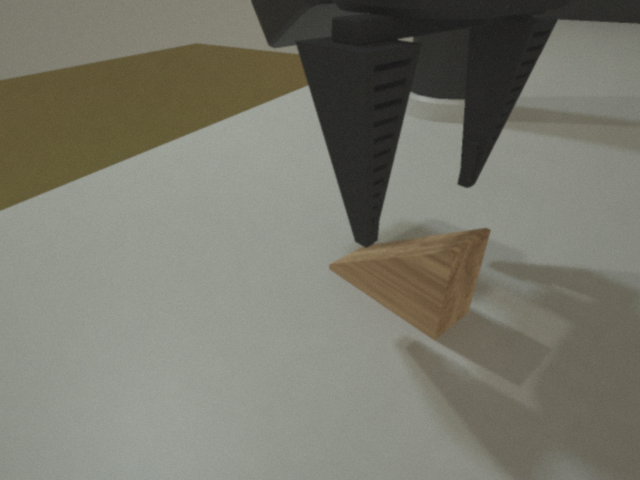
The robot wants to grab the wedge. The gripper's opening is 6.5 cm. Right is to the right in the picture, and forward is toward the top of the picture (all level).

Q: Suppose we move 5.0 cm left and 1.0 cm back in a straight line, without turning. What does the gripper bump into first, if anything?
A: Nothing
